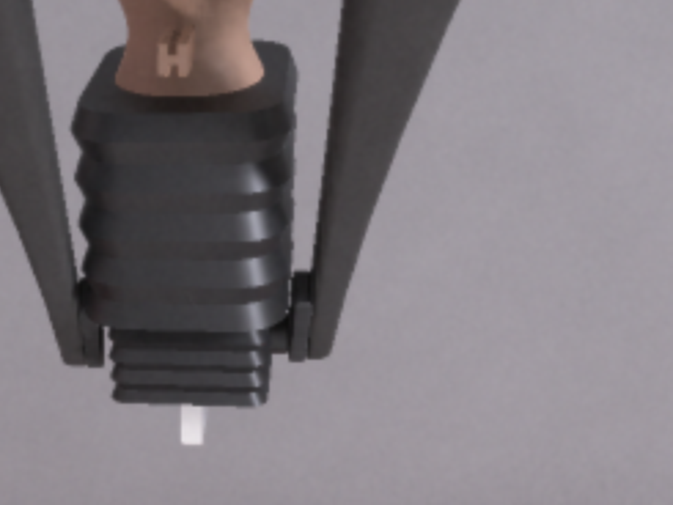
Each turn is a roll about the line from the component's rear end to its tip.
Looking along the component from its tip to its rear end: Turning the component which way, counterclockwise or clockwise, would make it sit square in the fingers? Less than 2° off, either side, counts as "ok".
clockwise

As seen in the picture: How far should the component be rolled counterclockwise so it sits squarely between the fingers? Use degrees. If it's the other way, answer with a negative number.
6.5

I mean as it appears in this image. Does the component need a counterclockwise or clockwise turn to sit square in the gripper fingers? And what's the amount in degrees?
counterclockwise, 6.5°
